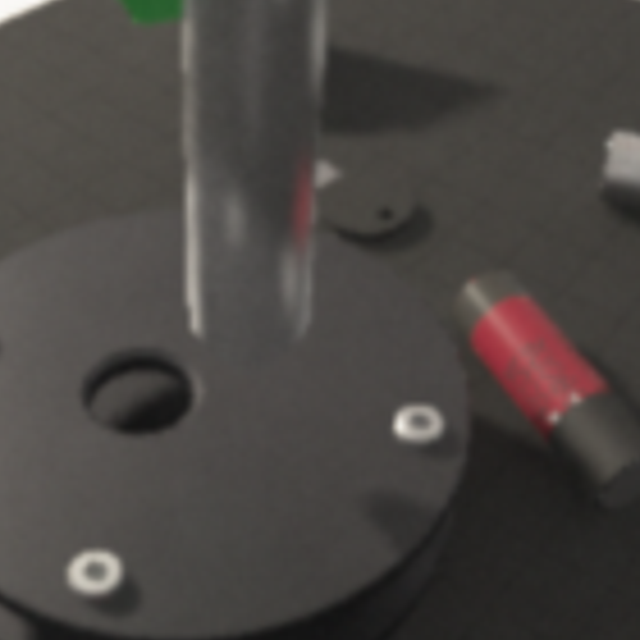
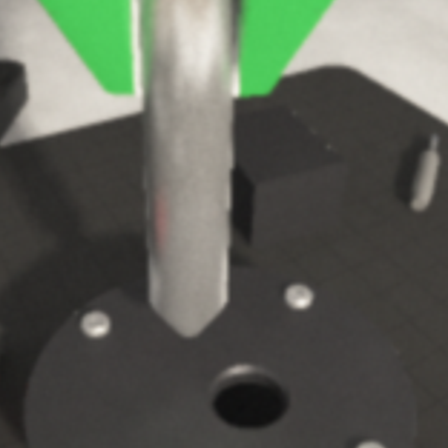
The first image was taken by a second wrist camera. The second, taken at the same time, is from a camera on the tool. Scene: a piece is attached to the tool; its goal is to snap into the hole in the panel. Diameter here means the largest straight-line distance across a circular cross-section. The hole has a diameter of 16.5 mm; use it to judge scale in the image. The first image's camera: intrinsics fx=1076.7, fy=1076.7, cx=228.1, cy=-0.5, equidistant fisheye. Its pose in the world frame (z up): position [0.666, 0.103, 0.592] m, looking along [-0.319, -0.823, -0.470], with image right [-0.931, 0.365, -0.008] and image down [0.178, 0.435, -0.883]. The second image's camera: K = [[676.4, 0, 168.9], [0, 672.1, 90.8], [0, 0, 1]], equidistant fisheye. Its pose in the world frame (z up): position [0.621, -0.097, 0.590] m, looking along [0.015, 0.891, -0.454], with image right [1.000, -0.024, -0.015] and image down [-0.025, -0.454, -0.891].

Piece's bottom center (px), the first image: (248, 363)
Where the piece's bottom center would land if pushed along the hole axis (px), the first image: (248, 418)
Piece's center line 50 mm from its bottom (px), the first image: (253, 63)
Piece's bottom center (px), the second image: (188, 327)

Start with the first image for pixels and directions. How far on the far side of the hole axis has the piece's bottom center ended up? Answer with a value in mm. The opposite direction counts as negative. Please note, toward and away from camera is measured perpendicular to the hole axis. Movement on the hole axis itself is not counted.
-6.5
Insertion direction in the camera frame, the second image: [0.02, 0.89, 0.45]
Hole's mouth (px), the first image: (141, 390)
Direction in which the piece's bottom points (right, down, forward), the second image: [0.02, 0.90, 0.44]
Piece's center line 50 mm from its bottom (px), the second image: (187, 133)
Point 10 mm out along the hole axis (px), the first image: (137, 345)
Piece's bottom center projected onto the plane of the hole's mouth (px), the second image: (188, 362)

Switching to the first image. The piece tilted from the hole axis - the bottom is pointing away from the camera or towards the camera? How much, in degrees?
Away, 1°

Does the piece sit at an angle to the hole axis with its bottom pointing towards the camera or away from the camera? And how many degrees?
Away, 1°
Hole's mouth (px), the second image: (249, 396)

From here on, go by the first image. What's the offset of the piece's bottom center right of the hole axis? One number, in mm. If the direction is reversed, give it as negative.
15.9
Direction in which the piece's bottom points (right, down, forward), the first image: [0.00, 0.88, 0.48]
